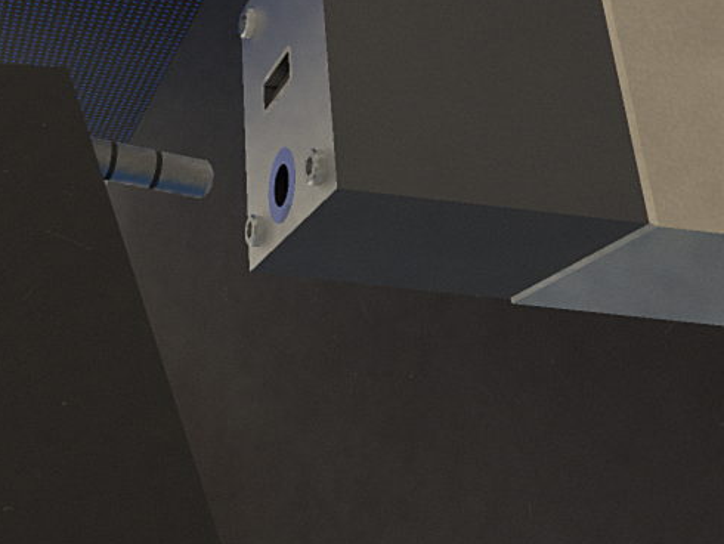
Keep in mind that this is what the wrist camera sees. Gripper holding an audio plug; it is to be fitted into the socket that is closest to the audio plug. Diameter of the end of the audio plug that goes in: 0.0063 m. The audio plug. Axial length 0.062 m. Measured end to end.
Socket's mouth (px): (281, 185)
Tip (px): (208, 180)
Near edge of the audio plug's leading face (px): (212, 181)
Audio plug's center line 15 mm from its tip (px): (120, 162)
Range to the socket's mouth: 18.3 cm
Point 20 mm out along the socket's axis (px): (161, 171)
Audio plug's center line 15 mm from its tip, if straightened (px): (118, 170)
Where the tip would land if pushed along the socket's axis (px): (278, 188)
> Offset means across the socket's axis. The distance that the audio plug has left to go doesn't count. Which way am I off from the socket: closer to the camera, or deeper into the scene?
Deeper into the scene.
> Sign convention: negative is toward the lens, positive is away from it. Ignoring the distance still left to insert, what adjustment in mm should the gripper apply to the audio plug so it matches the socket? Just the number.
-1.5
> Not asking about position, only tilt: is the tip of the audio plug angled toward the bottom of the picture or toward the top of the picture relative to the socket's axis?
Down
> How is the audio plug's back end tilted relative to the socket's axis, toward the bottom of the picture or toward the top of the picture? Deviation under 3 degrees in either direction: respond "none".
Up
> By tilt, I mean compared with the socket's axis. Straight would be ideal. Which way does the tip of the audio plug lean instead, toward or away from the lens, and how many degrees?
Away from the lens, 4°
